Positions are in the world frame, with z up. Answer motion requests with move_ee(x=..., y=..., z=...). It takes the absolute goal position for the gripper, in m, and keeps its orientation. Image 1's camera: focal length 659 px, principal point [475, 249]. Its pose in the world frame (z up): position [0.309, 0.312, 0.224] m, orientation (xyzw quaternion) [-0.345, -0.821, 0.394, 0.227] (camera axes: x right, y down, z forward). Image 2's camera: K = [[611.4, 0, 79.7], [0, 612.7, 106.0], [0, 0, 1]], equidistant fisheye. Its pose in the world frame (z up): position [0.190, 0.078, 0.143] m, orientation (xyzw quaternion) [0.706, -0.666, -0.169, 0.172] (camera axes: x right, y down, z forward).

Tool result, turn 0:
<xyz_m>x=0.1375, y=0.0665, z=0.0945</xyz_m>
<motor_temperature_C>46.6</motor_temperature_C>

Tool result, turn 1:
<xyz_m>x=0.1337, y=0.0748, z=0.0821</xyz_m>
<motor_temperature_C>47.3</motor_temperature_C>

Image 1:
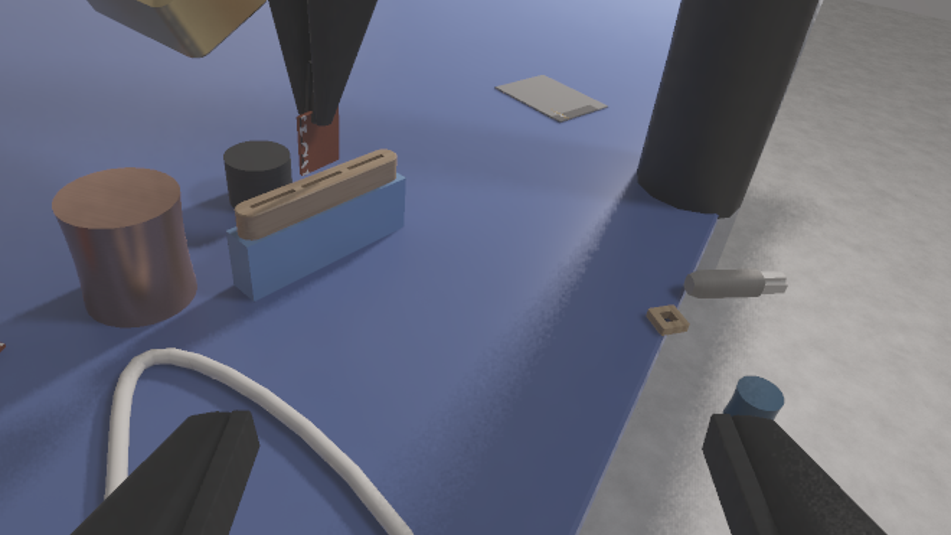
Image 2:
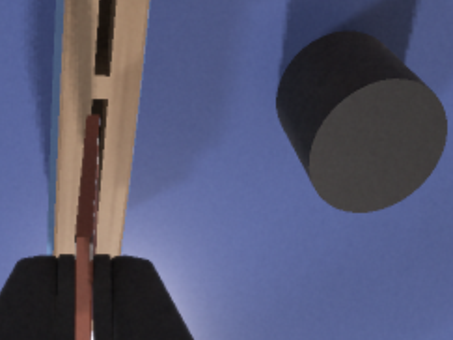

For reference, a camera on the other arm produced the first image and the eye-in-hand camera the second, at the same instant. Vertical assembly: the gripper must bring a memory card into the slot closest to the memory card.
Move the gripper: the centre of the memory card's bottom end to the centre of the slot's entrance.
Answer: move_ee(x=0.1323, y=0.0741, z=0.0742)
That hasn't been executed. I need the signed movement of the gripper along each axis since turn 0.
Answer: x=-0.0038, y=0.0083, z=-0.0124
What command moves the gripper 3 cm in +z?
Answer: move_ee(x=0.1337, y=0.0748, z=0.1121)
